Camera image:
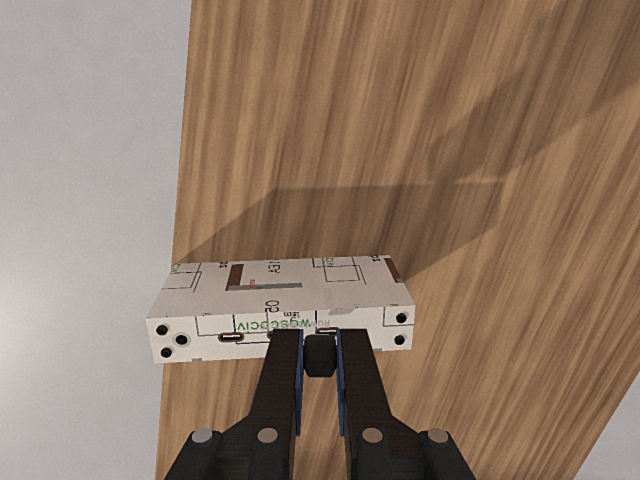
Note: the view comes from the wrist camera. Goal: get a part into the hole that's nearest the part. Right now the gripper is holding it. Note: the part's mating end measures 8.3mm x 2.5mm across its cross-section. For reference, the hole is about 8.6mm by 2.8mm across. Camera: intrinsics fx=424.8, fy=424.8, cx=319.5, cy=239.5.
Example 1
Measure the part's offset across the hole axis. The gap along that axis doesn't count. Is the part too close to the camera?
Yes.
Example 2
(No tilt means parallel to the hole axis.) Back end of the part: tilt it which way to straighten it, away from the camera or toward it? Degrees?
Away from the camera, 14.2°
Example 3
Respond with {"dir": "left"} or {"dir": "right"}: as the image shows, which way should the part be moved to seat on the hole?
{"dir": "right"}
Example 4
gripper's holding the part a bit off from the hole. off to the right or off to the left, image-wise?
to the left
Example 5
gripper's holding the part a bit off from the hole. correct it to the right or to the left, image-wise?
to the right
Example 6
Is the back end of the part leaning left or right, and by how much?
Left, 2.6°
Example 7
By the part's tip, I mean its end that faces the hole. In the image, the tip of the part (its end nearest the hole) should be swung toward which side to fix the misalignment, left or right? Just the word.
left
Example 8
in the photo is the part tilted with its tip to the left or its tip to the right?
right
